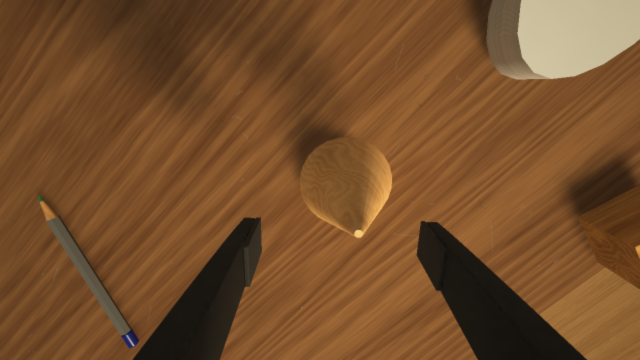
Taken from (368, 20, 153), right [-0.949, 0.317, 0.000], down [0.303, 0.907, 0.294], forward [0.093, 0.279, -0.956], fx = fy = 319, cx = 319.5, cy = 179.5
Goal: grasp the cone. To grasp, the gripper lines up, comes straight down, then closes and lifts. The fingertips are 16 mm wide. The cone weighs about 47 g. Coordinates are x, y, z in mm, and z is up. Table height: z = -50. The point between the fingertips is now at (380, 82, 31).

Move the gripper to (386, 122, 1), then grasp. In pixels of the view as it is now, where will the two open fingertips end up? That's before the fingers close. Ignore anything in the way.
(287, 275) and (407, 278)

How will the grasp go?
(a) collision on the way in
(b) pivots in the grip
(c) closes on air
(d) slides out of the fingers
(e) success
c

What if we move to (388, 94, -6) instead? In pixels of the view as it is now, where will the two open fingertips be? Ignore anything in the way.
(267, 227) and (388, 229)

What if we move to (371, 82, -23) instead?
(292, 187) and (406, 190)

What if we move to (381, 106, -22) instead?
(290, 229) and (400, 231)

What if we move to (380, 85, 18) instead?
(269, 228) and (411, 231)
